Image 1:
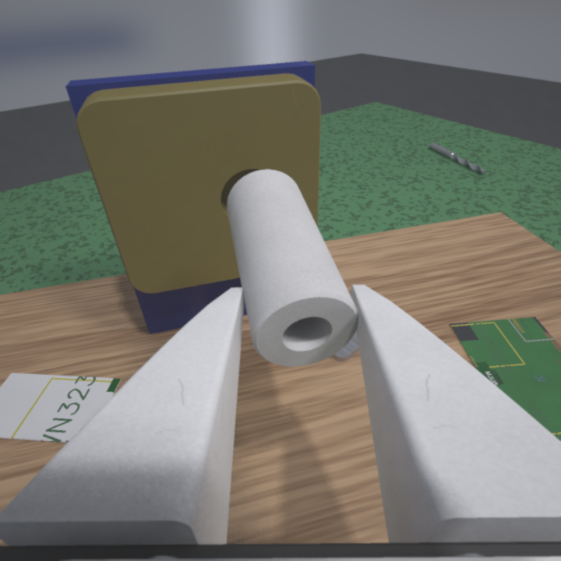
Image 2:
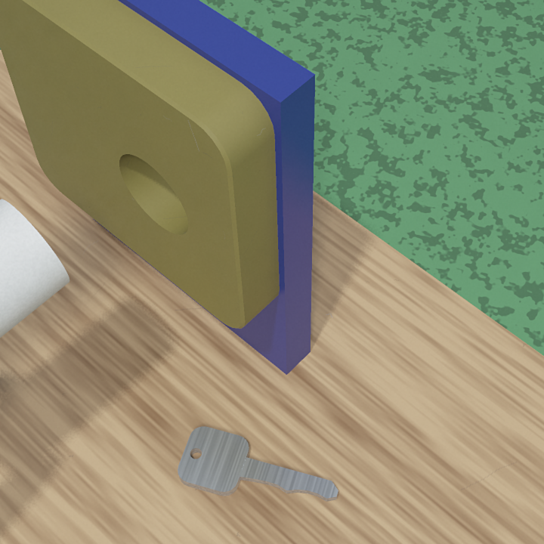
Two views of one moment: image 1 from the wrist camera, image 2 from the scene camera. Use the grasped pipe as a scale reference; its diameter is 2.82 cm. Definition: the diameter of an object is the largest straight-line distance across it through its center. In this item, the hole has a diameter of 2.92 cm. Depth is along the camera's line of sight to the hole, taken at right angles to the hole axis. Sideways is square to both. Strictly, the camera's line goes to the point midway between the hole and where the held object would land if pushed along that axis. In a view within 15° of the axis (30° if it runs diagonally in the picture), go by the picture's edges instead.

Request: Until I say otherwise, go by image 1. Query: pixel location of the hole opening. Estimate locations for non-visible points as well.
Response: (251,198)

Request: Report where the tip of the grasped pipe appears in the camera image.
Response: (264,204)

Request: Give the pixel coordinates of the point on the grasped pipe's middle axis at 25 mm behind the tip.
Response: (277,243)

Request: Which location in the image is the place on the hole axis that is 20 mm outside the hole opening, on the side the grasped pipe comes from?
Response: (260,217)

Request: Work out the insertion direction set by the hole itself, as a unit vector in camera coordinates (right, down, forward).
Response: [-0.25, -0.59, 0.77]

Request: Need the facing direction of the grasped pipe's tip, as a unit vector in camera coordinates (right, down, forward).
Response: [-0.20, -0.66, 0.73]

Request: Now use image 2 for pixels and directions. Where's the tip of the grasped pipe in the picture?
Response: (34,241)

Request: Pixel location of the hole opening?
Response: (153,195)

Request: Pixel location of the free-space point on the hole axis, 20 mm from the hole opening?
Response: (102,236)

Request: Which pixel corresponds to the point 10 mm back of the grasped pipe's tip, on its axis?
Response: (4,264)

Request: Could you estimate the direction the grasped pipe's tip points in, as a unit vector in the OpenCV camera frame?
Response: [0.72, -0.63, 0.31]

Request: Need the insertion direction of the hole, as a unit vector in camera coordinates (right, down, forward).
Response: [0.68, -0.62, 0.40]

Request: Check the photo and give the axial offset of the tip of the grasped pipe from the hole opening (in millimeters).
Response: 39 mm

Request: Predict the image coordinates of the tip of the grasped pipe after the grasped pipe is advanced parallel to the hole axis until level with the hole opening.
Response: (142,157)

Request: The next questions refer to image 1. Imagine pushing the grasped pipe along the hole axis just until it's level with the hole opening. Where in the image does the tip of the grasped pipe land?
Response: (245,166)

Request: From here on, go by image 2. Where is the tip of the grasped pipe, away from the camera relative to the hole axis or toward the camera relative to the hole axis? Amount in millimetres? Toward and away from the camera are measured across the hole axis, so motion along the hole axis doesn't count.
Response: Toward, 12 mm

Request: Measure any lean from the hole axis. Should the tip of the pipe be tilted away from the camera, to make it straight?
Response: Yes

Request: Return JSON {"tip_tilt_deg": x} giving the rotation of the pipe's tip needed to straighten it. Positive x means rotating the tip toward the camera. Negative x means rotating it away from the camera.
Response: {"tip_tilt_deg": -6}

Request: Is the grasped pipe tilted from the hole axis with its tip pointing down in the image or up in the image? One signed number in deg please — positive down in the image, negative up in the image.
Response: 0

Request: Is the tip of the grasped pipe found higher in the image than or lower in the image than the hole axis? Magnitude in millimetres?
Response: Higher, 10 mm

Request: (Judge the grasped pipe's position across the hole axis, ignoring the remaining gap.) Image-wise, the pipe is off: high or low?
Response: High

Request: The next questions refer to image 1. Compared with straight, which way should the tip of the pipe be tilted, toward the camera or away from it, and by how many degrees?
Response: Away from the camera, 3°

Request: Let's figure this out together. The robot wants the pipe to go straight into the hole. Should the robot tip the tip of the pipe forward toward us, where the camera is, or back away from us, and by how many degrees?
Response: Back away from us, 3 degrees.
